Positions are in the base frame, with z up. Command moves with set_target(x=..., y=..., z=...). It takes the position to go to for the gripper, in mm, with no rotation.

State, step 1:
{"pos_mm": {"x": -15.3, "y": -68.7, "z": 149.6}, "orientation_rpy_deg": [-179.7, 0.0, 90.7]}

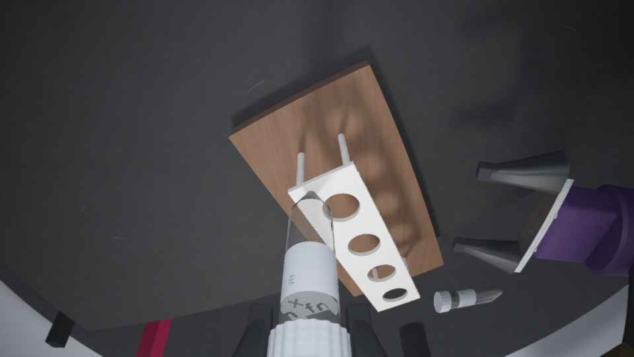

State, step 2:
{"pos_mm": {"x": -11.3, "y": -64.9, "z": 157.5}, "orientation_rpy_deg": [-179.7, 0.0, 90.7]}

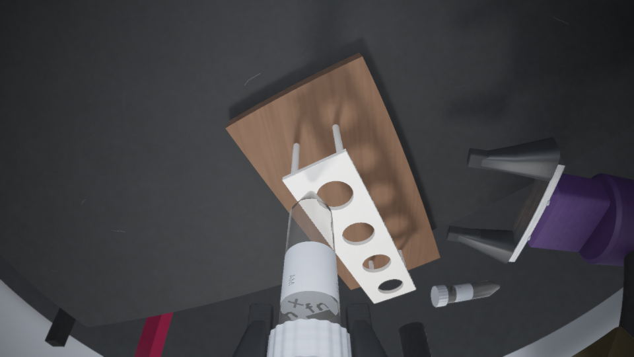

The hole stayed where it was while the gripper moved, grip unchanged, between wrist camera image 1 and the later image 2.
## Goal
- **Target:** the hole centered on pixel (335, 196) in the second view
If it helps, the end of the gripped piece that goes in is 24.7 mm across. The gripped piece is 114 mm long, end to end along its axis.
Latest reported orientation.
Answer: [-179.7, 0.0, 90.7]
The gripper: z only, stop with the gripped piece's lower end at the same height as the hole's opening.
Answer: set_target(x=-11.3, y=-64.9, z=149.2)
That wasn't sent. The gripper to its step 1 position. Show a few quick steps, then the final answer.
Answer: Now at {"x": -11.3, "y": -64.9, "z": 157.5}
Move by {"x": -4.0, "y": -3.8, "z": -7.9}
x: -11.3 - 4.0 = -15.3
y: -64.9 - 3.8 = -68.7
z: 157.5 - 7.9 = 149.6
So: set_target(x=-15.3, y=-68.7, z=149.6)
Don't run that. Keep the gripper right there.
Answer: set_target(x=-11.3, y=-64.9, z=157.5)
